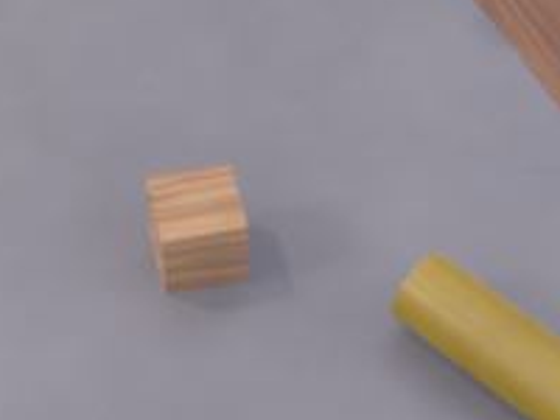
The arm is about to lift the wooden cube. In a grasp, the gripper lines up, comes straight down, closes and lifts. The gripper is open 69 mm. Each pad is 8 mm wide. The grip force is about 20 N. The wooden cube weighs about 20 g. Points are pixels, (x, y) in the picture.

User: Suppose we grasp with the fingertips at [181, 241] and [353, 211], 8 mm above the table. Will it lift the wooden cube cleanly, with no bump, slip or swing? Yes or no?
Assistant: No
